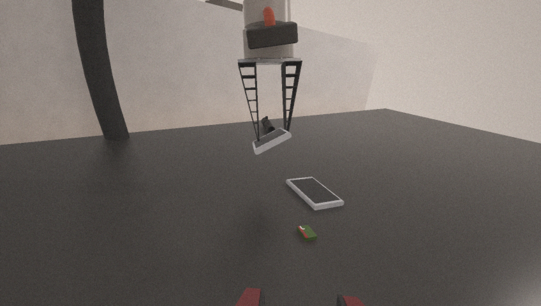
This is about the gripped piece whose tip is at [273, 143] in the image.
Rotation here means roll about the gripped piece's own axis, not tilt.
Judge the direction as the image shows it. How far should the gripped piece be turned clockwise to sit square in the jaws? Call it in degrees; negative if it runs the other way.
+24
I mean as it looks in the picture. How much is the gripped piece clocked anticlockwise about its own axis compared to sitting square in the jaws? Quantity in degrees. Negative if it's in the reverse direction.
+24
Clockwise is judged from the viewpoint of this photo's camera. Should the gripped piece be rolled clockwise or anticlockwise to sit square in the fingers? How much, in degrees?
Clockwise, 24 deg
